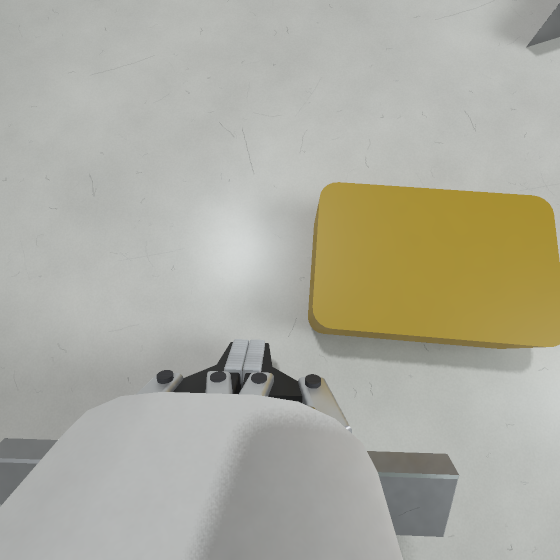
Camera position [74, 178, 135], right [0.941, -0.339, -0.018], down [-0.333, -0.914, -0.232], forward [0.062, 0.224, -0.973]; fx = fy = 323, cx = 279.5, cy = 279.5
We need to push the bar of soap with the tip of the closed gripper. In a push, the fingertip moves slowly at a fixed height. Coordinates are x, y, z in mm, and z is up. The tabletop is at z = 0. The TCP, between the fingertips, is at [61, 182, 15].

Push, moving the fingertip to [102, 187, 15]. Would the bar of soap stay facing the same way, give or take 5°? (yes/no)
yes

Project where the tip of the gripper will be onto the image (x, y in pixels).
[349, 307]

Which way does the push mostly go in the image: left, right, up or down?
right

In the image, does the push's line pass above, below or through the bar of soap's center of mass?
Through it

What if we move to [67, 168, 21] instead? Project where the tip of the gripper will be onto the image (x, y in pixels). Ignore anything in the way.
[277, 392]

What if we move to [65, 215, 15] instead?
[231, 272]

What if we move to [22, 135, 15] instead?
[182, 541]
